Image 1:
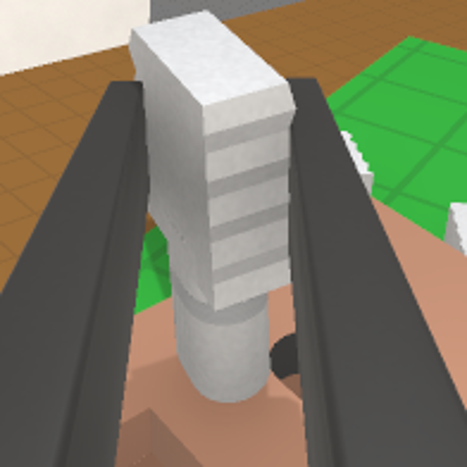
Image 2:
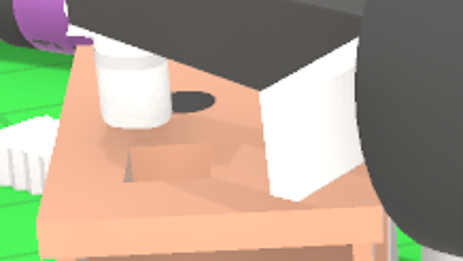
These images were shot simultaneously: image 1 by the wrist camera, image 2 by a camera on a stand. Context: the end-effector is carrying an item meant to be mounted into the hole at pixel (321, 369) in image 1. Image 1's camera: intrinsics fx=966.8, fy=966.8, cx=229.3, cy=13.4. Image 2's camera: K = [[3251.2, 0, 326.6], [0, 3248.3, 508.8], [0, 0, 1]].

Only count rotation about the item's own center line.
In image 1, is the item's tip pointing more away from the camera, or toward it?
away

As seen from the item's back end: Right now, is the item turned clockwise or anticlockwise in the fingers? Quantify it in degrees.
25 degrees anticlockwise

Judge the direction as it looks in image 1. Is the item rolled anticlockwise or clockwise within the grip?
anticlockwise

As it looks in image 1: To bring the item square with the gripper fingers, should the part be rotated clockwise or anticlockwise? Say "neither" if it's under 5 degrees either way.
clockwise
